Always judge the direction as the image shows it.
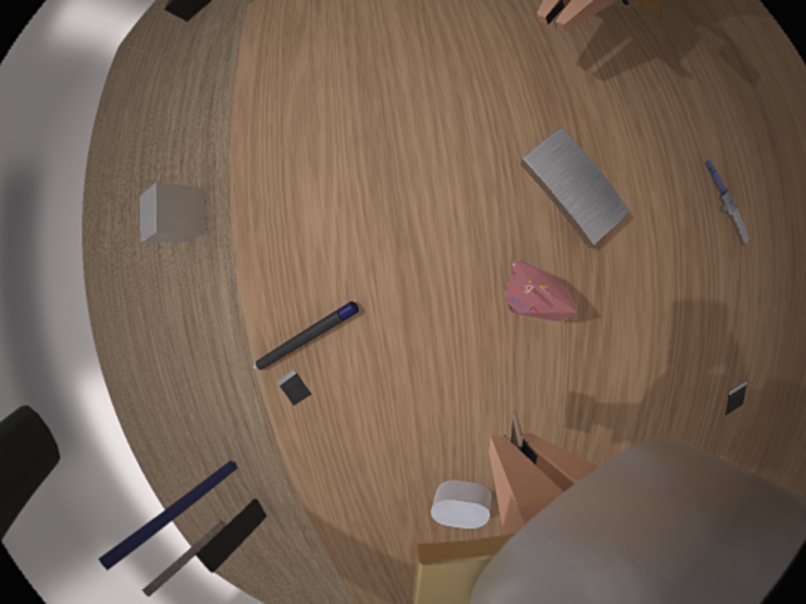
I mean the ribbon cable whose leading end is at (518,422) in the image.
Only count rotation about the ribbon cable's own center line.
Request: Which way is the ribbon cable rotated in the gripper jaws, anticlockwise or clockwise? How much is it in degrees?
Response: Clockwise, 17°
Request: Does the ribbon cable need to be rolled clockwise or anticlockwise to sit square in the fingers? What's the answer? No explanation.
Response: Anticlockwise
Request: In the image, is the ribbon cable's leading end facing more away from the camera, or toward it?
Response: Toward
